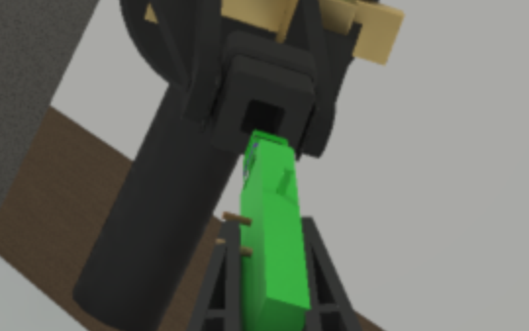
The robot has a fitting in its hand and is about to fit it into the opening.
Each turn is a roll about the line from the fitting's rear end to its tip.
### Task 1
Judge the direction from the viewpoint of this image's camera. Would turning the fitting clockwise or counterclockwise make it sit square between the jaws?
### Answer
counterclockwise
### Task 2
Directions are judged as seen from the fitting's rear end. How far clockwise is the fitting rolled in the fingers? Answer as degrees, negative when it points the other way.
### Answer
+21
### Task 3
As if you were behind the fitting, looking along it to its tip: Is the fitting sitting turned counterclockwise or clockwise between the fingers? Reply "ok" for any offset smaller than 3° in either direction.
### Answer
clockwise
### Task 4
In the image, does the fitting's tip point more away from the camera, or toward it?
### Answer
away
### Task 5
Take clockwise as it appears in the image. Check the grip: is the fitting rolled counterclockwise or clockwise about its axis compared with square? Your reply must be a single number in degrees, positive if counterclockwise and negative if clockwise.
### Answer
-21
